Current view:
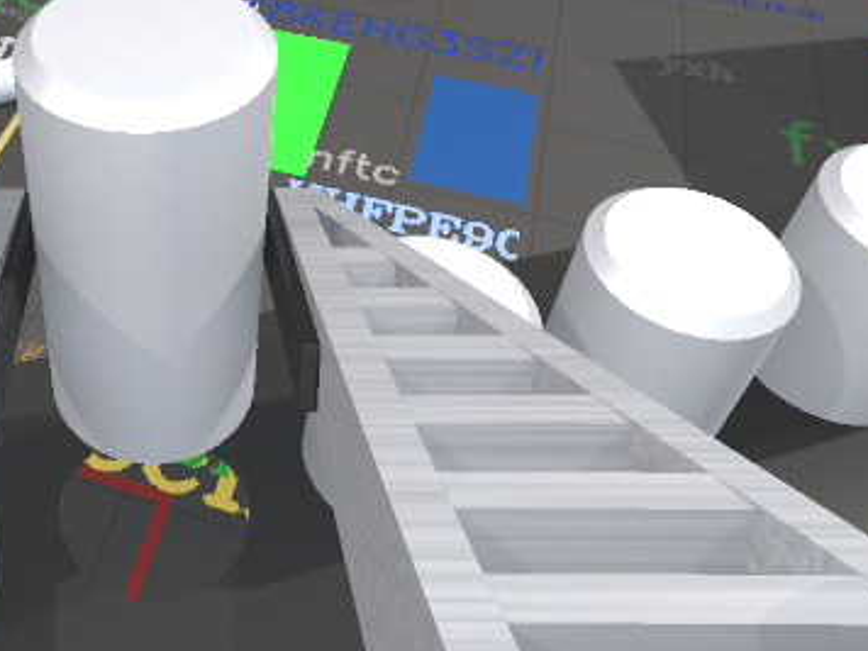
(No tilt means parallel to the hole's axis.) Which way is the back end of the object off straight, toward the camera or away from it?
Away from the camera, by 2.3°.

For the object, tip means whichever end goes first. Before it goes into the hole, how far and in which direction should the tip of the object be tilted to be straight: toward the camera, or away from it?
2.3° away from the camera

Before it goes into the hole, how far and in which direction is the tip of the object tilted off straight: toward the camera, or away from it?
2.3° toward the camera

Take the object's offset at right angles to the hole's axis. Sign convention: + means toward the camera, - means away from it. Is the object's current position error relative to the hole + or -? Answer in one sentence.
The error is -.

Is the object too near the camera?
No
